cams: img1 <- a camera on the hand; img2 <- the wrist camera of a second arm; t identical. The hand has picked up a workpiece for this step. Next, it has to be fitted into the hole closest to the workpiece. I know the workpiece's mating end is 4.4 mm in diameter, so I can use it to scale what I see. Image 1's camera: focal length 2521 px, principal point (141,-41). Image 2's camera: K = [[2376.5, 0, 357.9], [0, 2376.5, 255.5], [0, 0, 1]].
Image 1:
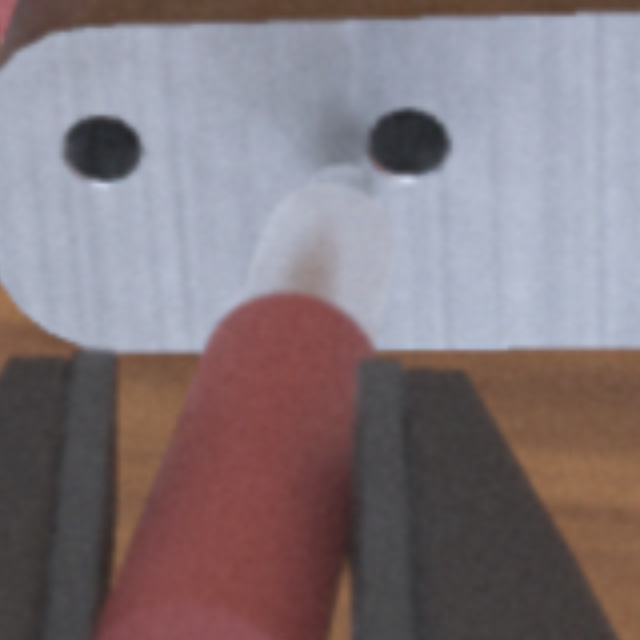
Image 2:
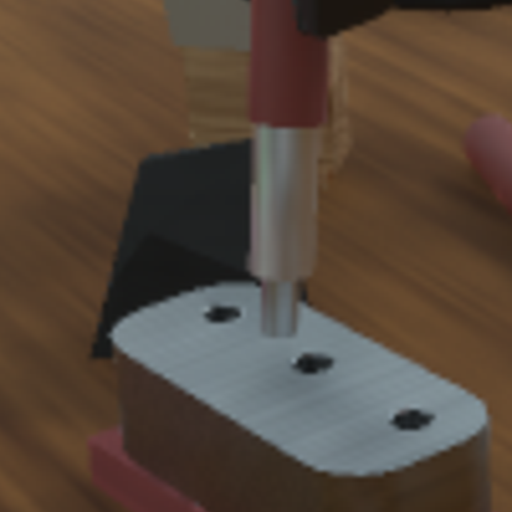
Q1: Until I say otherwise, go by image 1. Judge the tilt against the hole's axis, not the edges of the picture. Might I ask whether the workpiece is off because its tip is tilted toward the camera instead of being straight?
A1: No

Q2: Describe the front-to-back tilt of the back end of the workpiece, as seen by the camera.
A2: Leaning toward the camera

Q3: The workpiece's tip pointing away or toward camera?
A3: away

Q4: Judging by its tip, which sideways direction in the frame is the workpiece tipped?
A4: Right

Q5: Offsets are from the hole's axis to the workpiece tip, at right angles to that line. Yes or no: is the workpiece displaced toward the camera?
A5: No

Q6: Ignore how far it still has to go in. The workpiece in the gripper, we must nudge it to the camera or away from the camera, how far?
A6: To the camera, 2 mm.

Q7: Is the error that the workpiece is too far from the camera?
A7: Yes

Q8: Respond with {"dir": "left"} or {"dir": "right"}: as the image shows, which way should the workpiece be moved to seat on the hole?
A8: {"dir": "right"}
